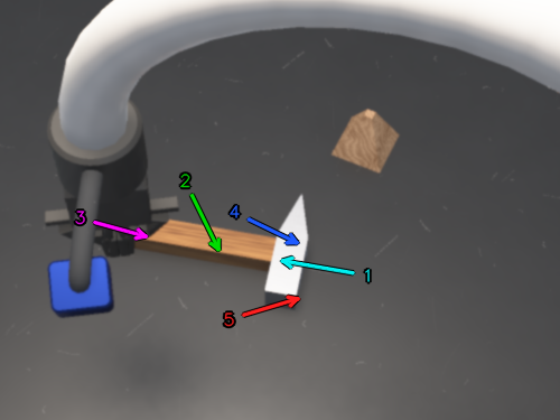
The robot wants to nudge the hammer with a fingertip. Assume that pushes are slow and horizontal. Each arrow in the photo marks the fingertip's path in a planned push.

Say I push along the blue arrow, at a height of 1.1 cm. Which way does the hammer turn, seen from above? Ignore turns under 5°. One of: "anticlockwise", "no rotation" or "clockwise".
clockwise
